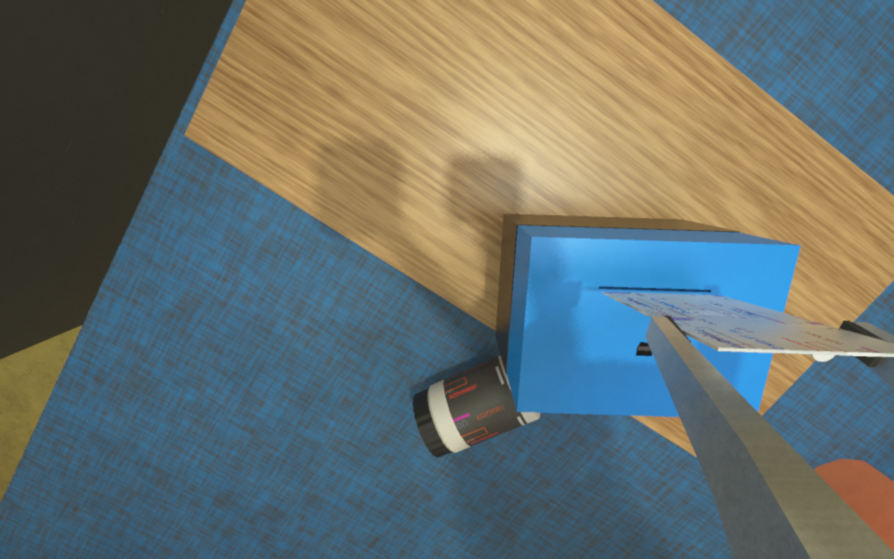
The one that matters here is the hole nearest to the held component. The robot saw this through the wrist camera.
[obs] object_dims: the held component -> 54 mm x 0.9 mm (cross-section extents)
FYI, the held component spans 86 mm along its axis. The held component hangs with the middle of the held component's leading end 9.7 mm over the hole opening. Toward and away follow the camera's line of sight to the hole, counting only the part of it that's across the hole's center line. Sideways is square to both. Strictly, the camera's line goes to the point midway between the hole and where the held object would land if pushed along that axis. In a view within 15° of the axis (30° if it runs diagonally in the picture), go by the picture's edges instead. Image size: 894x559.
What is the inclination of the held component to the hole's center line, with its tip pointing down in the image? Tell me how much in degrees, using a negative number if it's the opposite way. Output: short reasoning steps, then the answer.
Tip at [661, 294]
50 mm back along its center line: [732, 319]
If it were straight, that would be at [733, 336]
The difference has a component of 14.5 px up in the image
At about 3.04 px/mm, that's 14.5 / 3.04 = 4.8 mm
Its rear end leans asin(4.8 / 50) = 6° that way, so its tip points down in the image
=> +6
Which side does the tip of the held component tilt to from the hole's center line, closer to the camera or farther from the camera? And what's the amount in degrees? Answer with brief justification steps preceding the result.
Tip at [661, 294]
50 mm back along its center line: [732, 319]
If it were straight, that would be at [733, 336]
The difference has a component of 10.1 px closer to the camera
At about 2.67 px/mm, that's 10.1 / 2.67 = 3.8 mm
Its rear end leans asin(3.8 / 50) = 4° that way, so its tip points farther from the camera
=> farther, 4°
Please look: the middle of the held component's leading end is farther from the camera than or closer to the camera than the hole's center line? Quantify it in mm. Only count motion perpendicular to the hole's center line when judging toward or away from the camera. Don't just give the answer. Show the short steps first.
Tip at [661, 294], hole at [654, 289]
Gap along the axis ≈ 9.7 mm
Pushed straight in, it lands at [651, 288]
Its miss has a component of 3.4 px closer to the camera
Scale that way ≈ 1.94 px/mm
Offset = 3.4 / 1.94 = 1.8 mm
=> closer, 1.8 mm
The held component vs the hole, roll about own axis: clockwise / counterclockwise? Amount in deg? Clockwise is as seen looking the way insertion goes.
0°
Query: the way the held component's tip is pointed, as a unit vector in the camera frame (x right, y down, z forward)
[0.03, -0.14, 0.99]
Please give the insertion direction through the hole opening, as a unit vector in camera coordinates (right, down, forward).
[0.01, -0.26, 0.97]
